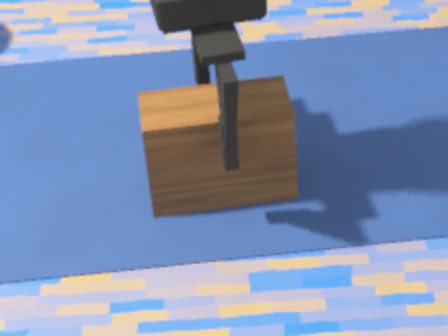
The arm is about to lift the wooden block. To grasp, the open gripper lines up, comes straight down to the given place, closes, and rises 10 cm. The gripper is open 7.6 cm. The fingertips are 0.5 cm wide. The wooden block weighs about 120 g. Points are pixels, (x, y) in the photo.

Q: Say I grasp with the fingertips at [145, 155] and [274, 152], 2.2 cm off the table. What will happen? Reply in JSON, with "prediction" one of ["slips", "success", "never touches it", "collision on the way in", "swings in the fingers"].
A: {"prediction": "collision on the way in"}
